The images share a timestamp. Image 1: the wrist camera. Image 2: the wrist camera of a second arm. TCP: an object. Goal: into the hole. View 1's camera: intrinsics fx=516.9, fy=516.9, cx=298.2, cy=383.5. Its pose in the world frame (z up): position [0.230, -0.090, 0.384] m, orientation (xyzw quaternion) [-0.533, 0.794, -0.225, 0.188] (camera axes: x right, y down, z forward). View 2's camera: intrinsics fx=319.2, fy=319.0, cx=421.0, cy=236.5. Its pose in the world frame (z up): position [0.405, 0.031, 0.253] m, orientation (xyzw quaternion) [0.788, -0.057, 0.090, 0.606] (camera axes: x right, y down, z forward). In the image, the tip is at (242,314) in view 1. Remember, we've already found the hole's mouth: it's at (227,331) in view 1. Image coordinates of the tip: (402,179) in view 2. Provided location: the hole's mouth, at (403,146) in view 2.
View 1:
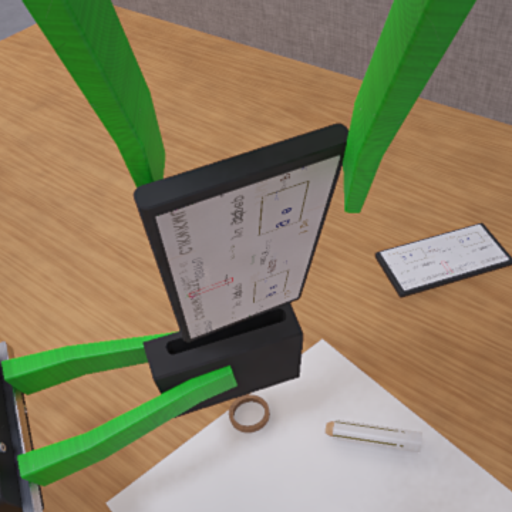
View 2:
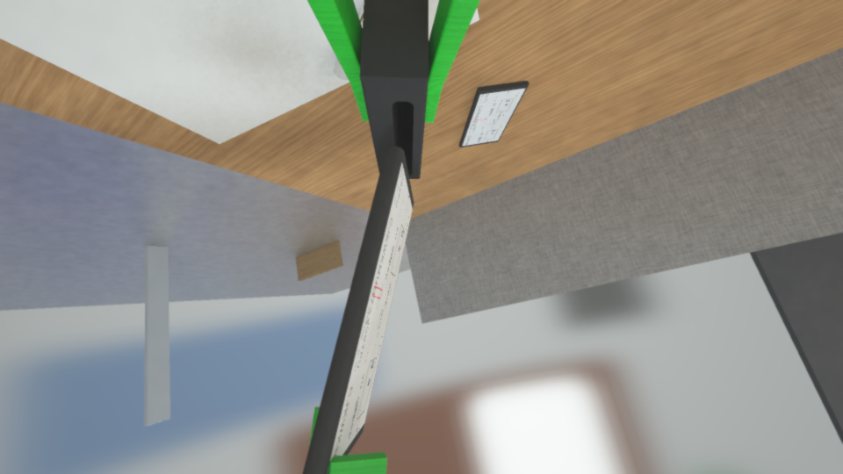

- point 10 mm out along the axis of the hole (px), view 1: (225,321)
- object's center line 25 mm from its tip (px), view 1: (242,296)
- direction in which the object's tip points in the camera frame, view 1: [-0.11, 0.21, 0.97]
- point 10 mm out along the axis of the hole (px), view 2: (403,165)
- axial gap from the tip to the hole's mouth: 13.1 mm
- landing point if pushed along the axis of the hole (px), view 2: (403,155)
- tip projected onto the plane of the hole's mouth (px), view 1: (244,326)
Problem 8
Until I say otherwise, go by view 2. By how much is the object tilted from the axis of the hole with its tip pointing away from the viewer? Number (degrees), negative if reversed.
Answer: -1.0
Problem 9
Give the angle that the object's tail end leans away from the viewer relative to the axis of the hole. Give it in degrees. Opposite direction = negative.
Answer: 1.0
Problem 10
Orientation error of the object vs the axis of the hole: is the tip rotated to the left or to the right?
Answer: right
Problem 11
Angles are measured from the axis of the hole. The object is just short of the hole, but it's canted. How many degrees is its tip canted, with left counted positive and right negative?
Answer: -11.5°
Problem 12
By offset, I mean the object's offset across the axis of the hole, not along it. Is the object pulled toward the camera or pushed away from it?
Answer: pushed
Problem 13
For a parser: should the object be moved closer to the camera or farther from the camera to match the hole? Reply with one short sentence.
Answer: It should be moved closer to the camera.
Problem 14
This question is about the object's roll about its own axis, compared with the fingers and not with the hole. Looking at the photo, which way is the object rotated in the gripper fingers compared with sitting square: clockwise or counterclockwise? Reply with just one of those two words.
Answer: counterclockwise
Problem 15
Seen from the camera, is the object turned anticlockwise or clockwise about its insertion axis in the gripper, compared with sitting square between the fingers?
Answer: Anticlockwise
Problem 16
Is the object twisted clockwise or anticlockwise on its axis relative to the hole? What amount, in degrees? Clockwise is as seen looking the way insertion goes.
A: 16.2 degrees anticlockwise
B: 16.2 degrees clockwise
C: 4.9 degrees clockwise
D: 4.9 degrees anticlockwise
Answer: D
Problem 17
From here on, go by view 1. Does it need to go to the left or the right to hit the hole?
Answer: left
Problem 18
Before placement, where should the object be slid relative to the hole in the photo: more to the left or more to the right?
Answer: It should be slid more to the left.
